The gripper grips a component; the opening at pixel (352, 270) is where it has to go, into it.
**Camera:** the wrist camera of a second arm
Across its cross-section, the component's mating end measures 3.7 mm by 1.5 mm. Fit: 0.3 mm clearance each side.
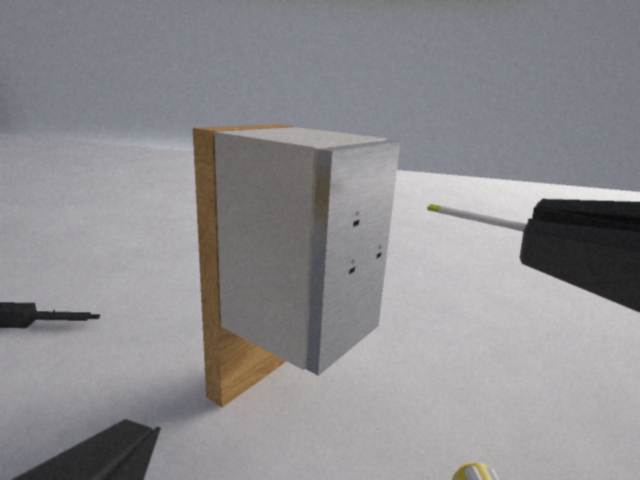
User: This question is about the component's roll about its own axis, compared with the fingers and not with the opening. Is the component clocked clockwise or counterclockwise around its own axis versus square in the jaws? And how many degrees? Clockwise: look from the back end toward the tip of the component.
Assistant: Can't tell exactly from this view: somewhere between 43 degrees clockwise and 6 degrees counterclockwise. A closer look or another angle would help.
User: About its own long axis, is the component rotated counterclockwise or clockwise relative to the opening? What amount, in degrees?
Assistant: Hard to tell from this view: somewhere between 32 degrees clockwise and 17 degrees counterclockwise. A closer look or another angle would help.
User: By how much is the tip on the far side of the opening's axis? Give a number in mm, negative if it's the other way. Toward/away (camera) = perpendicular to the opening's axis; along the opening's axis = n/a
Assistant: 9
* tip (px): (428, 206)
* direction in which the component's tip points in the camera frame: [-0.82, -0.25, 0.52]
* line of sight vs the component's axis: 72 degrees
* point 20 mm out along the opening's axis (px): (397, 285)
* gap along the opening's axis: 20 mm
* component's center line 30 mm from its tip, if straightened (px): (509, 224)
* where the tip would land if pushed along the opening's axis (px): (382, 197)
